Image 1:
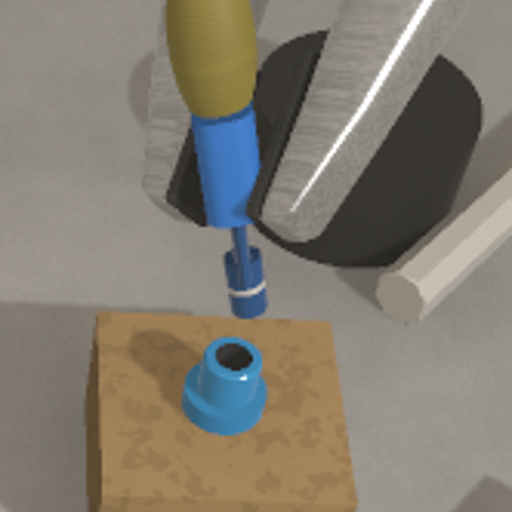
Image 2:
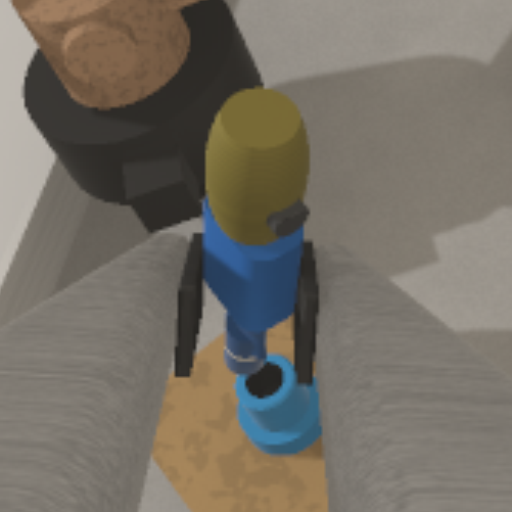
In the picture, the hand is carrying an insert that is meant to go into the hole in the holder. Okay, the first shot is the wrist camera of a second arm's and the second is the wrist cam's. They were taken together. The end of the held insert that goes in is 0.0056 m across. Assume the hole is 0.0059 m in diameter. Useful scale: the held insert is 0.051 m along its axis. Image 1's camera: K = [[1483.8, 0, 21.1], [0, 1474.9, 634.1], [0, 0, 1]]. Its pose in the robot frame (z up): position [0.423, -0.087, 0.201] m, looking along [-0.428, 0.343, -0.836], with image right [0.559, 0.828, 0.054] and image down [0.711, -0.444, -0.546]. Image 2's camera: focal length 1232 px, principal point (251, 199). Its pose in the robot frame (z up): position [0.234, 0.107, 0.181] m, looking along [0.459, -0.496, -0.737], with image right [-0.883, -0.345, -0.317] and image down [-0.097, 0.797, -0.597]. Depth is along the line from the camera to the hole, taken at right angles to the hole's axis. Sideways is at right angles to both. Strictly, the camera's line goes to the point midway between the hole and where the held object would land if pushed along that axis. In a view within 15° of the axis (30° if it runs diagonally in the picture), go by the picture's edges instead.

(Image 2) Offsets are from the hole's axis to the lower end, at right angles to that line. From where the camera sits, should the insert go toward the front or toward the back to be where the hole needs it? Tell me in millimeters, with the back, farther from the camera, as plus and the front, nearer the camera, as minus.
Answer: +1.5 mm

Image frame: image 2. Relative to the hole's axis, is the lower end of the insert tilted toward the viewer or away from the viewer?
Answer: Away

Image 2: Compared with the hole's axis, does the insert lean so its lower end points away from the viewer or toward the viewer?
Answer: Away

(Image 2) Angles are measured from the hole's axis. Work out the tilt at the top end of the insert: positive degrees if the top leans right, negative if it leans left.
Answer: +17°
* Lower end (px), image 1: (249, 308)
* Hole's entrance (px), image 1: (233, 356)
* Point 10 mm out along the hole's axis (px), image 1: (245, 310)
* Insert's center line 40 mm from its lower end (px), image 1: (213, 53)
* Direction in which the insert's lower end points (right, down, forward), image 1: [0.22, 0.71, 0.67]
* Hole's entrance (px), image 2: (264, 380)
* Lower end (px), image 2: (244, 358)
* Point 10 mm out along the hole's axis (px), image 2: (242, 344)
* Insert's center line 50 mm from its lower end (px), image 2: (260, 120)
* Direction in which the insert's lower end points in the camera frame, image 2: [-0.04, 0.61, 0.79]
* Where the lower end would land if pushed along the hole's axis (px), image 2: (264, 390)
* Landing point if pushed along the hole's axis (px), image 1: (239, 350)
